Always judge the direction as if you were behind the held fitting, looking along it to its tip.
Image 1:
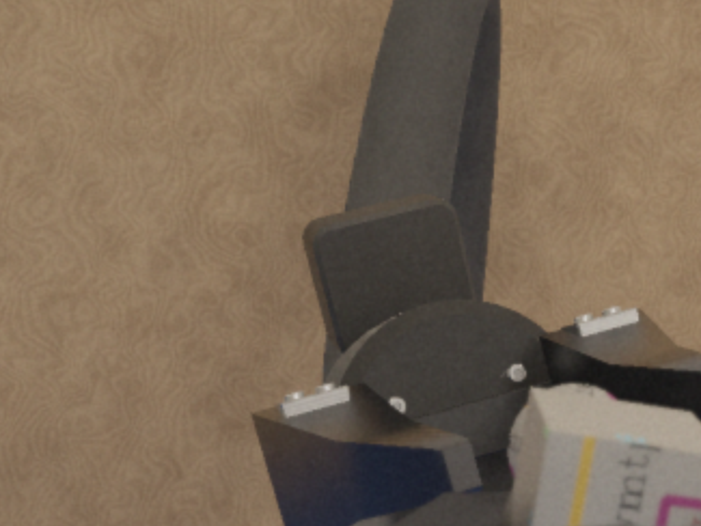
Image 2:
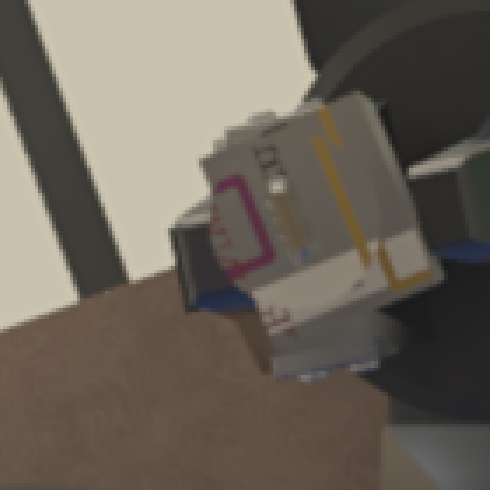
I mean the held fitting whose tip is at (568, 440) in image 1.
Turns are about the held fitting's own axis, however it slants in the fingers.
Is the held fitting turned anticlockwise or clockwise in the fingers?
clockwise
